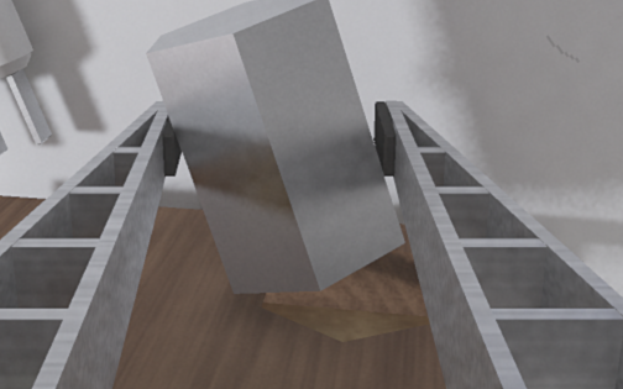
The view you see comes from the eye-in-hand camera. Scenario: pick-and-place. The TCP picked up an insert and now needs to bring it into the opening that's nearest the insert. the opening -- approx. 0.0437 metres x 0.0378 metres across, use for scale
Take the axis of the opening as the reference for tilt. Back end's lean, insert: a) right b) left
b
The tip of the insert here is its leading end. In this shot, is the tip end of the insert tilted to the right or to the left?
It's tilted to the right.
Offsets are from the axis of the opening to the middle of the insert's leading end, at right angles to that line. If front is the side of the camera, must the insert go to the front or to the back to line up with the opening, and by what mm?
To the back, 4.0 mm.
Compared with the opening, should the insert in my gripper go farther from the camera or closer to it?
It should go farther from the camera.
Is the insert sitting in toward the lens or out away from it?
in
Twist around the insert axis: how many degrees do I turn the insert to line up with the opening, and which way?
9.2°, clockwise
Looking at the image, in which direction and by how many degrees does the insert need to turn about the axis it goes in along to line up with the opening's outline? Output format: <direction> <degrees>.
clockwise 9.2
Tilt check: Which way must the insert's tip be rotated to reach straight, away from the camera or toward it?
The tip must be rotated 2.4° away from the camera.
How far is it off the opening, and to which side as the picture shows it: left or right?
7.2 mm to the left
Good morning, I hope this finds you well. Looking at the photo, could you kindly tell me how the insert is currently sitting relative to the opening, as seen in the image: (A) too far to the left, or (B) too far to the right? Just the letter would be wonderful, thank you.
A
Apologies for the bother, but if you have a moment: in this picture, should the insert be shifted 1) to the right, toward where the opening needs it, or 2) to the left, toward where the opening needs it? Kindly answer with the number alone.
1
